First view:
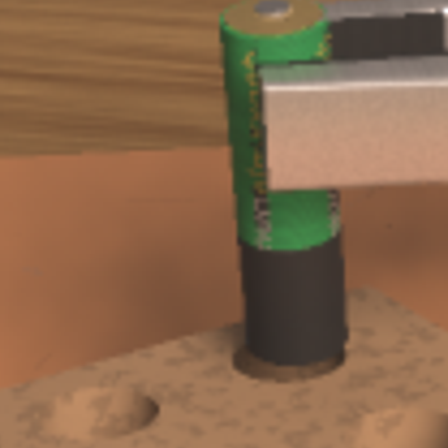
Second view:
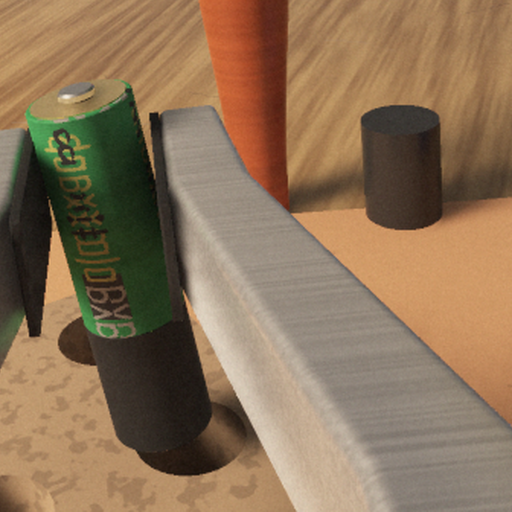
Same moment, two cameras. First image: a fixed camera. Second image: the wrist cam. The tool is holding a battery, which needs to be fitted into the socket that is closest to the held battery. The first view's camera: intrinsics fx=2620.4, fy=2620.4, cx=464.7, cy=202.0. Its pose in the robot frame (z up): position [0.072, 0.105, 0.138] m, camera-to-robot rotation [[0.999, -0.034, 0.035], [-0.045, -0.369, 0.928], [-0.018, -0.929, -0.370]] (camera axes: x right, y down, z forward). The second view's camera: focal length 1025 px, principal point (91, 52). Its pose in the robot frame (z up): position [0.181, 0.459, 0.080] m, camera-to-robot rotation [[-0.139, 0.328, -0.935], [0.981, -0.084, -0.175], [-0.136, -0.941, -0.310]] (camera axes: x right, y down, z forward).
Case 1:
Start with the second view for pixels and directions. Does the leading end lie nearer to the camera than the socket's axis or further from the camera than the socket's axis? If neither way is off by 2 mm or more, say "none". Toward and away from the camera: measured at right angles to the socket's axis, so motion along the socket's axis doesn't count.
none
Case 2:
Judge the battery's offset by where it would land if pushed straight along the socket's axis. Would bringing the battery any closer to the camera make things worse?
Yes
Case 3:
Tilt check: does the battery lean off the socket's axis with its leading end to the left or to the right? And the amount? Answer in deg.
6.2° right
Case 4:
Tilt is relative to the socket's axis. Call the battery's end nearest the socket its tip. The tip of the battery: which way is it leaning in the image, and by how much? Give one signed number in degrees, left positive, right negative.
-6.2°
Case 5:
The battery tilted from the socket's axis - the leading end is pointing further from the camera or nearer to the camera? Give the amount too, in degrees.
2.1° nearer
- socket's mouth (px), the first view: (289, 357)
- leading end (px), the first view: (297, 341)
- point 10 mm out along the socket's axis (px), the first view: (285, 292)
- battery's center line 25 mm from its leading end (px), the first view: (285, 183)
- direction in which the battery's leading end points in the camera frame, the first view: [0.03, 0.88, 0.47]
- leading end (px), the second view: (163, 420)
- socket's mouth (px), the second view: (189, 435)
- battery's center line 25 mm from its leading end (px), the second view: (122, 266)
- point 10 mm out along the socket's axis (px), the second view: (182, 377)
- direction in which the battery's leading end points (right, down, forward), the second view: [0.24, 0.93, 0.27]
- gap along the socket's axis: 0.0039 m
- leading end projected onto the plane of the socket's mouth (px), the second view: (166, 443)
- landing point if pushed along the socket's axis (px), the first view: (298, 366)
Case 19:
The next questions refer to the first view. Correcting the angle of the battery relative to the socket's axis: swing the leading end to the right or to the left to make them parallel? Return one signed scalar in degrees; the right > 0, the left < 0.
-1.4
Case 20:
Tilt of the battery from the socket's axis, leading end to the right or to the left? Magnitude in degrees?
1.4° right
